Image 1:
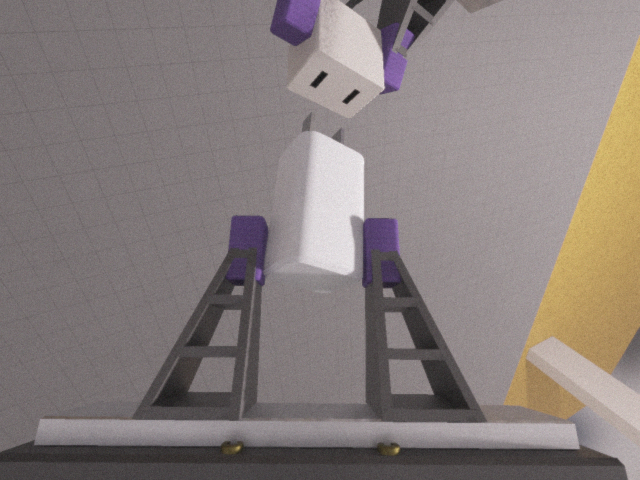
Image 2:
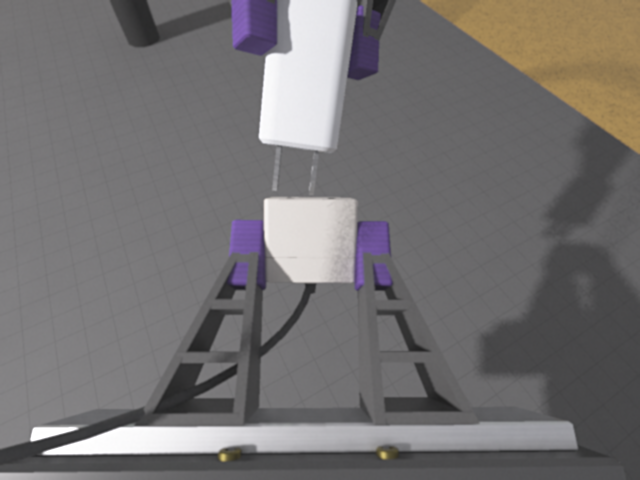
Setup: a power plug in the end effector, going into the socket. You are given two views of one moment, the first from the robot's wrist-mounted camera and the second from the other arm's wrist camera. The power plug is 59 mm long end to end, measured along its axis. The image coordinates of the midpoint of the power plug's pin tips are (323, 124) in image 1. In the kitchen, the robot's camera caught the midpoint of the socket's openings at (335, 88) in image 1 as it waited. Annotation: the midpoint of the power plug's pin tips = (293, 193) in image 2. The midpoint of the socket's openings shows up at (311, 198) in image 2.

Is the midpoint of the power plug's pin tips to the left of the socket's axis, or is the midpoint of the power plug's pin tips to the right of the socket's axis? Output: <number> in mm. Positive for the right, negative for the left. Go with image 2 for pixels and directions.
-6.0
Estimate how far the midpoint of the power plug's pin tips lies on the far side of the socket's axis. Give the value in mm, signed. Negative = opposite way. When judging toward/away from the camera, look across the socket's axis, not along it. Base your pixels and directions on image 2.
+15.7
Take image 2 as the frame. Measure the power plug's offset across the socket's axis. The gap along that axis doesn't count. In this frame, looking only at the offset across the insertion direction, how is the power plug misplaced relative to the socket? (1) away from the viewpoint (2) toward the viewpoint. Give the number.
1
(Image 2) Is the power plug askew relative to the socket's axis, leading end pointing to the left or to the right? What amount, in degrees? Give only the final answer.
7° left
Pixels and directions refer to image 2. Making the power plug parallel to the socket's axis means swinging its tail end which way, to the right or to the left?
left
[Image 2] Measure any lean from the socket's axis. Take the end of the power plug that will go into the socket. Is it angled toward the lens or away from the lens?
Away from the lens
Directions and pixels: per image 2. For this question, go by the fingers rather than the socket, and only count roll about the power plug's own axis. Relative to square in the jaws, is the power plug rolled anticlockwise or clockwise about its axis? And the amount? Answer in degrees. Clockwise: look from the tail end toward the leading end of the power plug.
32° clockwise
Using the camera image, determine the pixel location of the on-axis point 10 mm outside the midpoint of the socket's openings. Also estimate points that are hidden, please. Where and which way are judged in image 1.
(335, 114)
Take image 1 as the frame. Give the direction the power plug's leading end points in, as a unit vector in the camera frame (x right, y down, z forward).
[0.06, -0.90, 0.43]
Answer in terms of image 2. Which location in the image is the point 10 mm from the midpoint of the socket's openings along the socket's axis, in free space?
(311, 164)
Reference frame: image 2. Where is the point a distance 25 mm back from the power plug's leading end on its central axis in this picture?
(301, 118)
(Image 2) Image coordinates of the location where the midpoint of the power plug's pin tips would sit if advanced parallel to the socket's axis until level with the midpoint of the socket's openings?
(293, 196)
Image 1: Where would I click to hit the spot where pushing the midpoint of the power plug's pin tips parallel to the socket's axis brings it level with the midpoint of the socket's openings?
(324, 122)
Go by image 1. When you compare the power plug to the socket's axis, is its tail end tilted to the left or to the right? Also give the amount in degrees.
3° left
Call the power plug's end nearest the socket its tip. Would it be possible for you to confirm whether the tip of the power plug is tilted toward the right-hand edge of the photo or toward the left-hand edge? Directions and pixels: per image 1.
It is tilted toward the right-hand edge.
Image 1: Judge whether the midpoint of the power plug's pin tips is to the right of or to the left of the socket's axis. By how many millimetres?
3.8 mm left
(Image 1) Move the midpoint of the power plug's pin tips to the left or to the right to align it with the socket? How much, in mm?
3.8 mm right
